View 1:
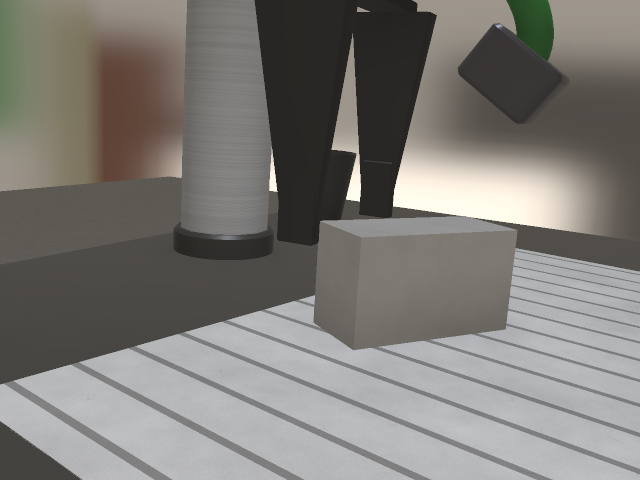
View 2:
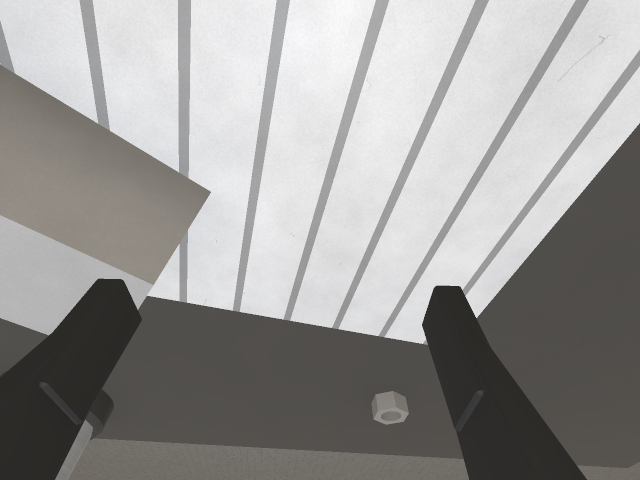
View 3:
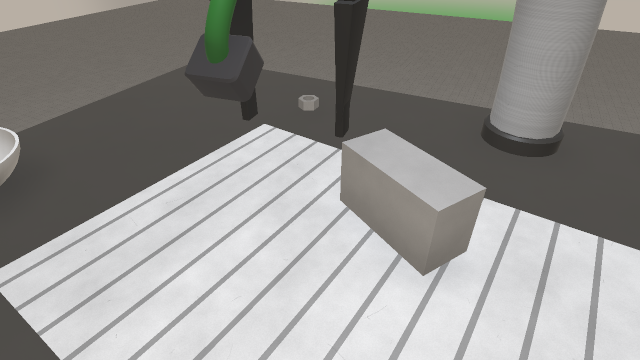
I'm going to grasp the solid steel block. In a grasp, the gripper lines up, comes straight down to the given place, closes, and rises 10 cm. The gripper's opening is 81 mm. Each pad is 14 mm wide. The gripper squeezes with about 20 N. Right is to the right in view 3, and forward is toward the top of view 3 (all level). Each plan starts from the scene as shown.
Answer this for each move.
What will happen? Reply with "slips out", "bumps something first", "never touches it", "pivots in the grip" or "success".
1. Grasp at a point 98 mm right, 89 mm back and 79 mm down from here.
bumps something first
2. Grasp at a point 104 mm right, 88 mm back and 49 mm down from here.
slips out
